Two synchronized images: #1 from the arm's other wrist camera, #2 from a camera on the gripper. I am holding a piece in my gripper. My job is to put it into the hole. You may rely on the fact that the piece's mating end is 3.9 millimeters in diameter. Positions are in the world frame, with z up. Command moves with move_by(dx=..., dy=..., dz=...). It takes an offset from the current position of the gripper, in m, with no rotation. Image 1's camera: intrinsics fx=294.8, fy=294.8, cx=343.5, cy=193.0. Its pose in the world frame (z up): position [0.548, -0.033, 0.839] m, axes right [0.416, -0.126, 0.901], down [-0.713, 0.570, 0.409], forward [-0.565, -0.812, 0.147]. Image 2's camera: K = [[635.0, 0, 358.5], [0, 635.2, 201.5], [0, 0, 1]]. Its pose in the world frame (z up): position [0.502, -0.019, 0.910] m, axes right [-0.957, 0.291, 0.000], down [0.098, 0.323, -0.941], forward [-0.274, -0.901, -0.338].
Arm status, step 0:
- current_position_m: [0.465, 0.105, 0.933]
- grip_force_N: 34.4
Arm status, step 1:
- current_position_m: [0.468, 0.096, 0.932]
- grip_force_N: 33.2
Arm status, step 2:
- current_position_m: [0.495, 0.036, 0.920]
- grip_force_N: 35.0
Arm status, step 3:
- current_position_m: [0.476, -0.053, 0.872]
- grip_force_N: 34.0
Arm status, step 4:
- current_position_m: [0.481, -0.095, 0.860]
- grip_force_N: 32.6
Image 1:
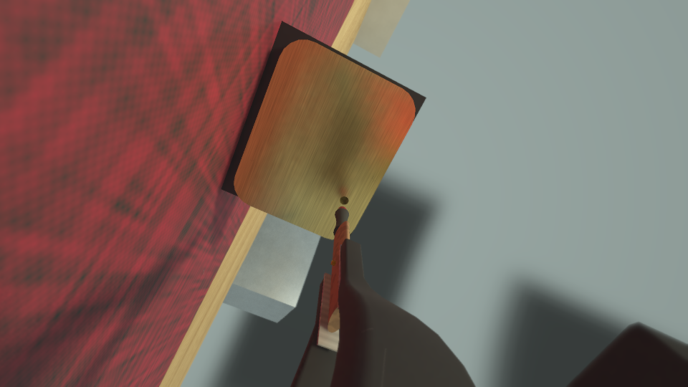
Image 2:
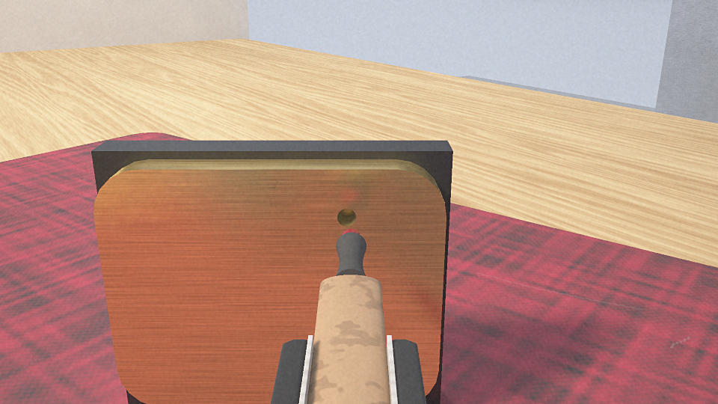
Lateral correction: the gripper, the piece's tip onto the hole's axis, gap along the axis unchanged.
move_by(dx=0.001, dy=0.000, dz=0.001)

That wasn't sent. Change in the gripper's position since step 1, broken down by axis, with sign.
[0.013, -0.191, -0.072]
